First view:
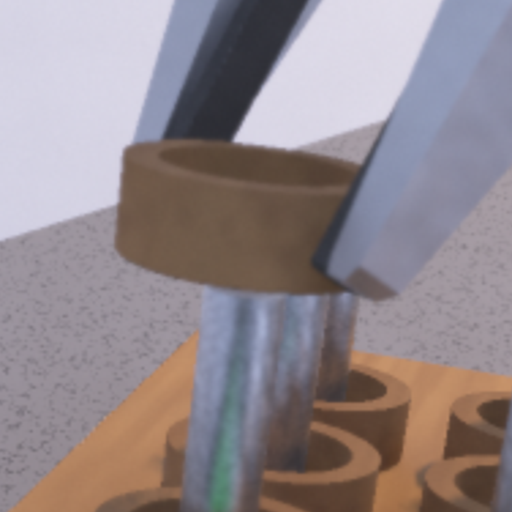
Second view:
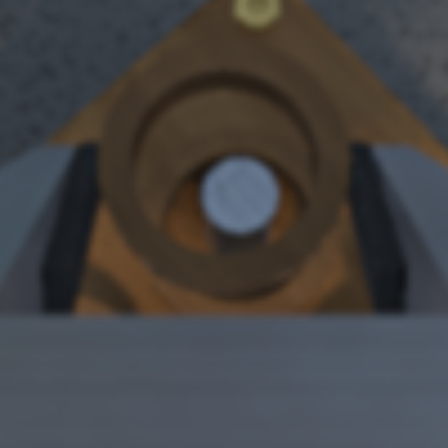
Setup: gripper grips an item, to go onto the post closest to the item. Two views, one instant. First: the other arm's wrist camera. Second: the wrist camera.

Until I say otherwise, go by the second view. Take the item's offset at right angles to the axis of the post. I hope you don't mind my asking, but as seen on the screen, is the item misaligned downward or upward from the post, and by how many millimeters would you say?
Upward, 1.5 mm

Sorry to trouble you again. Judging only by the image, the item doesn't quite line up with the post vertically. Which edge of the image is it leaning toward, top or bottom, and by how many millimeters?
Top, 1.5 mm

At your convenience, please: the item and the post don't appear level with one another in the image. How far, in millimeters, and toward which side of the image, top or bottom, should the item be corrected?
Toward the bottom, 1.5 mm

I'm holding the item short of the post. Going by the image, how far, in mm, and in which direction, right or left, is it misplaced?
1.7 mm, left

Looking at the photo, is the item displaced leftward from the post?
Yes
